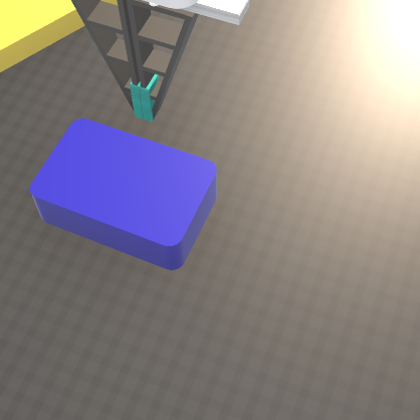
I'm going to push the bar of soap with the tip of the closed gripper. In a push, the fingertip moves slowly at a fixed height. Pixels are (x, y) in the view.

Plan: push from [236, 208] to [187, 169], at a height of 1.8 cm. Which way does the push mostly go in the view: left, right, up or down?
left

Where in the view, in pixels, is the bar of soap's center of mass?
[126, 192]

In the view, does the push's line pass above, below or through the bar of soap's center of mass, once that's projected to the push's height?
Above it

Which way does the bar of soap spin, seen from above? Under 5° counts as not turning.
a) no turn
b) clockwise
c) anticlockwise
c
